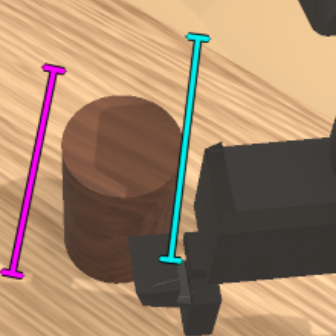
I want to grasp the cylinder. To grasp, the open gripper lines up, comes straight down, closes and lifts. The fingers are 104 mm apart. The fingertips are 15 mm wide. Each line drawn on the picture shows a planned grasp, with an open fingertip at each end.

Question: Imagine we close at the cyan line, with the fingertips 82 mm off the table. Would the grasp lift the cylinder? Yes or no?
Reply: No
